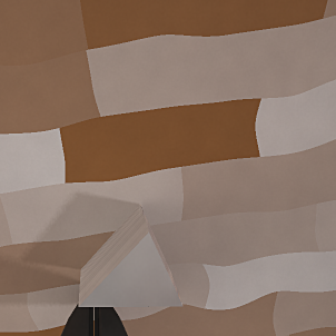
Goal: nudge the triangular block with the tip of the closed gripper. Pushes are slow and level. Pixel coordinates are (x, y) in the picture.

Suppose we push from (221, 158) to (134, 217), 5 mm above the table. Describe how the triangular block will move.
It slides, and turns counterclockwise by about 40° (seen from above).
